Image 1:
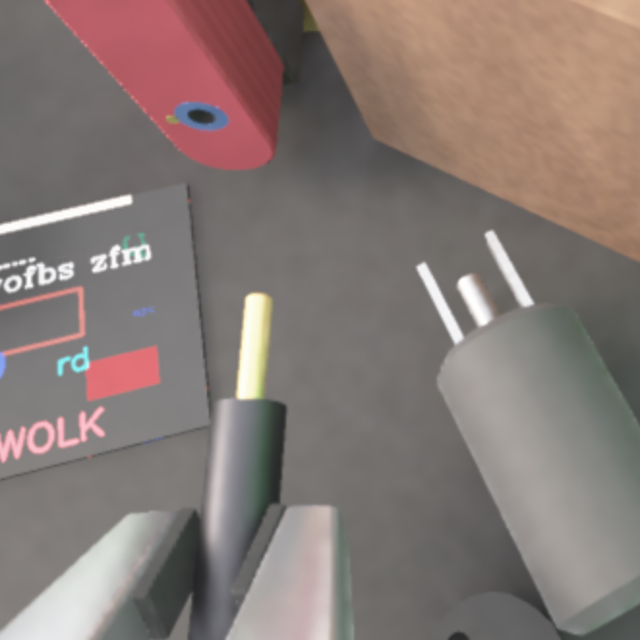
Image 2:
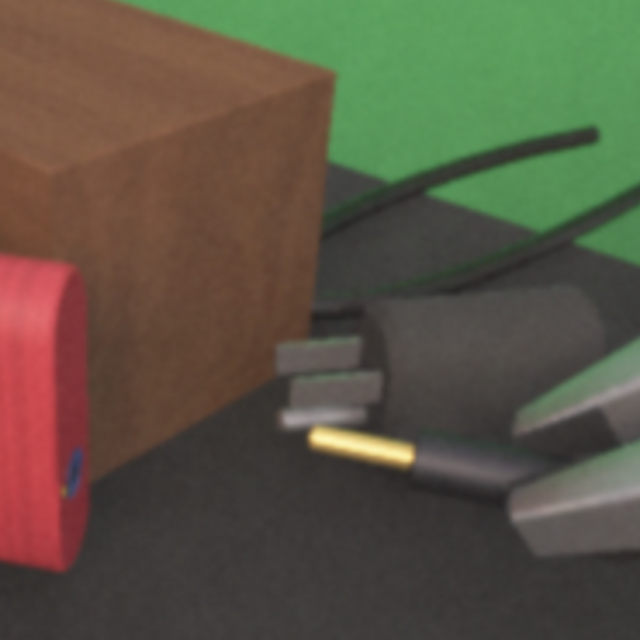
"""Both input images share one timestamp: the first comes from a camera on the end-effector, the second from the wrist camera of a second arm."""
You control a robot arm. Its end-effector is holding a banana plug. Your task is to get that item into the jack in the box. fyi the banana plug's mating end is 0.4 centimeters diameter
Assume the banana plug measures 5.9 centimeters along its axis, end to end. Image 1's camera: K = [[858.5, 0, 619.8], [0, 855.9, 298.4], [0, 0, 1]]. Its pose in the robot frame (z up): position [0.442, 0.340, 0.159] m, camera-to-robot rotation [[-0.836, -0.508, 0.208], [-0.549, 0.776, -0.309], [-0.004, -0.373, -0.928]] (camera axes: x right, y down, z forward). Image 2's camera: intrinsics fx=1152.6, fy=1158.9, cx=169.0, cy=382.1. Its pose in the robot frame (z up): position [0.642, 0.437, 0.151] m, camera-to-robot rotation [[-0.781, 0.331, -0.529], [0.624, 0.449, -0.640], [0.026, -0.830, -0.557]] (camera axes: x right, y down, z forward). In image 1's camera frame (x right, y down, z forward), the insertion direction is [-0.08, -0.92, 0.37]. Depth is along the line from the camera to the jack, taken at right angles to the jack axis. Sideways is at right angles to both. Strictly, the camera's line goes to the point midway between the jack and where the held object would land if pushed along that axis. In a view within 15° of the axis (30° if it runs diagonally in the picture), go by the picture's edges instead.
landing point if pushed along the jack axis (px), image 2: [99, 402]
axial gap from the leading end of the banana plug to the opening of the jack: 38.3 mm
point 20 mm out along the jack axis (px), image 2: [188, 492]
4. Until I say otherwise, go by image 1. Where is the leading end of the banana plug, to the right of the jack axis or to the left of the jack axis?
right
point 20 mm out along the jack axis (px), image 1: [189, 214]
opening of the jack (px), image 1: [201, 116]
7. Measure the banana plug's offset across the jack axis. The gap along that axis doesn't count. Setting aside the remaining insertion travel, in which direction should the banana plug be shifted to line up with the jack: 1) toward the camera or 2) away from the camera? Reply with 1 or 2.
2
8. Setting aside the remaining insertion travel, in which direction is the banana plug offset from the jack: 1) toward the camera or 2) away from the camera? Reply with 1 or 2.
1
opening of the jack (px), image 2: [74, 472]
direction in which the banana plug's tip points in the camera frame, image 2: [-0.96, -0.20, 0.18]
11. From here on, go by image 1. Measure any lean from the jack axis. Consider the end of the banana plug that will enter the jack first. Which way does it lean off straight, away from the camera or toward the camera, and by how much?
Toward the camera, 3°
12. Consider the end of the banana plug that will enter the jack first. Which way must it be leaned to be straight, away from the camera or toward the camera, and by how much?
Away from the camera, 3°
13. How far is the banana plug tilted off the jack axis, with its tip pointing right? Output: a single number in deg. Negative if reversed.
0
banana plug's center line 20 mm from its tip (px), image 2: [425, 460]
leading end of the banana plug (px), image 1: [260, 295]
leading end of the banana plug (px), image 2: [310, 436]
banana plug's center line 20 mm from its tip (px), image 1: [249, 418]
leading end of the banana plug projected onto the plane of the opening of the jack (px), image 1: [276, 96]
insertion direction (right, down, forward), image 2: [-0.97, -0.15, 0.18]
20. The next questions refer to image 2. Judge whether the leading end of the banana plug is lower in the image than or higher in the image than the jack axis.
higher
